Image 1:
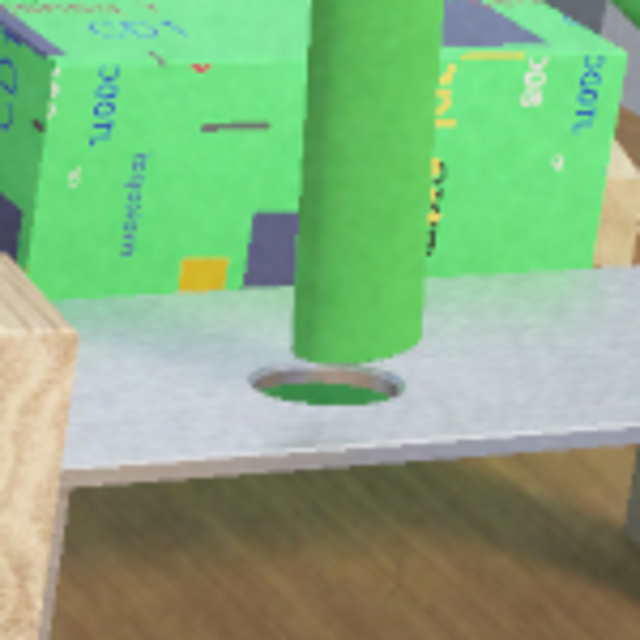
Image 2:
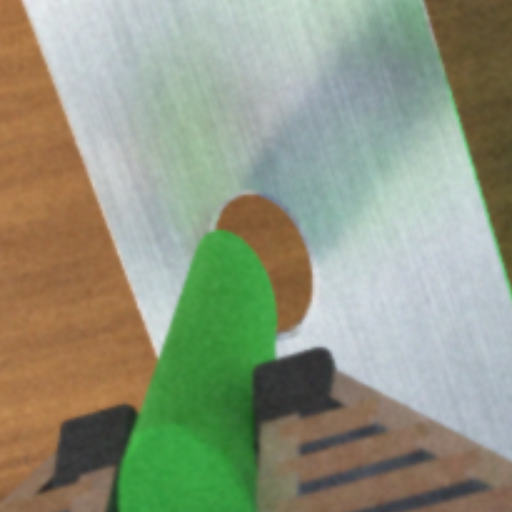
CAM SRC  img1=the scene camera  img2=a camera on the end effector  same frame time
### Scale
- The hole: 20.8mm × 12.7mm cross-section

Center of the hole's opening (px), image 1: [326, 383]
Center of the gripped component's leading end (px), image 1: [356, 345]
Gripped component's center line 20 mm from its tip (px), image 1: [365, 202]
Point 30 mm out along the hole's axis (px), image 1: [360, 164]
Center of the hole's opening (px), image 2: [264, 266]
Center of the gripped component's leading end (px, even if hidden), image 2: [234, 294]
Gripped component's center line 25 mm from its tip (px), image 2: [228, 334]
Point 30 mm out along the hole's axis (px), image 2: [278, 335]
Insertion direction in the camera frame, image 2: [-0.03, -0.29, 0.96]
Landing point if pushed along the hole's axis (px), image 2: [232, 279]
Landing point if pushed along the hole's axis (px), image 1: [348, 397]
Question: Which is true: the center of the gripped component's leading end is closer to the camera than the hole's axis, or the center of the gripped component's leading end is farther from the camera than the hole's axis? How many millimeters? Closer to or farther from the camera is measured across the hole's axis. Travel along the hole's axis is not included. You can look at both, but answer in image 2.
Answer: 1 mm farther
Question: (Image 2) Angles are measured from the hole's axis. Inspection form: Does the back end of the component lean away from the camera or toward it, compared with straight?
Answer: The back end leans 7° toward the camera.
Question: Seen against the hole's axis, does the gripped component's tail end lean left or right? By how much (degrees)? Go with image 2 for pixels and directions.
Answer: 3° left
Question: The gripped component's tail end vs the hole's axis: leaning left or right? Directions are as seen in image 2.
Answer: Left
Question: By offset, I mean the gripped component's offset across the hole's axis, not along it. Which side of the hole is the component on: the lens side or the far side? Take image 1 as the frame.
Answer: the lens side
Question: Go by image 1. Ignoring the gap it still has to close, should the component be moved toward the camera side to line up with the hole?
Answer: No
